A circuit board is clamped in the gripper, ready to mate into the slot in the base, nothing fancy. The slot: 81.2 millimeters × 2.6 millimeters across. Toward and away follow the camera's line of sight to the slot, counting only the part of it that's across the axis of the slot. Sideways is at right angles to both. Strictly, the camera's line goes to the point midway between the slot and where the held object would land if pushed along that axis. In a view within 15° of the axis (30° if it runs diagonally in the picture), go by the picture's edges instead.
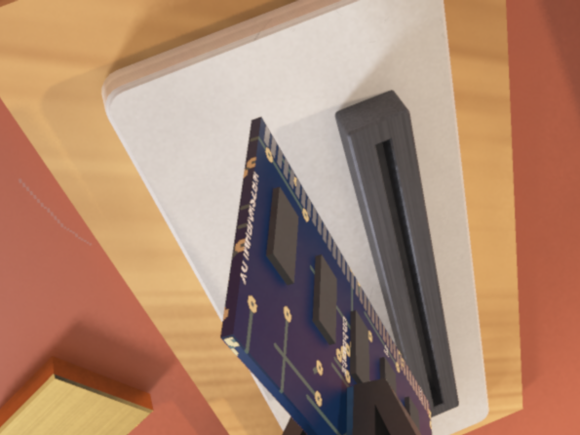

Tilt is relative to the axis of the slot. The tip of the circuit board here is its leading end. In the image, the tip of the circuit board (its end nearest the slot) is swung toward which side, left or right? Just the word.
right
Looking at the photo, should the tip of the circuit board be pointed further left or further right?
It should be pointed further left.
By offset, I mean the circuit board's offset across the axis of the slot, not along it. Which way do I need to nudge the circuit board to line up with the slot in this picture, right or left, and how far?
Right, 9 mm
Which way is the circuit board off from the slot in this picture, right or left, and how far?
Left, 9 mm
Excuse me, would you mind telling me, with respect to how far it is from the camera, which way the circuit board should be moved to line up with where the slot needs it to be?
Farther from the camera
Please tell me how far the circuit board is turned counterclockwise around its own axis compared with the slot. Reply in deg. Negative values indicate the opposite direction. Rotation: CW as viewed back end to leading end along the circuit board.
+10
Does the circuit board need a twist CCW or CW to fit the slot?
It needs a 10° twist CW.
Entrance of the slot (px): (417, 302)
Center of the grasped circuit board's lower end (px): (361, 293)
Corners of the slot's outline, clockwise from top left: (376, 150), (391, 144), (443, 402), (433, 406)
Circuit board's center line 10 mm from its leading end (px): (361, 337)
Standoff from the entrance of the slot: 0.8 cm
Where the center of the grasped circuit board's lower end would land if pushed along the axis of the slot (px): (346, 265)
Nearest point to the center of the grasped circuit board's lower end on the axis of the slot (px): (432, 329)
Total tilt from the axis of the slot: 20°
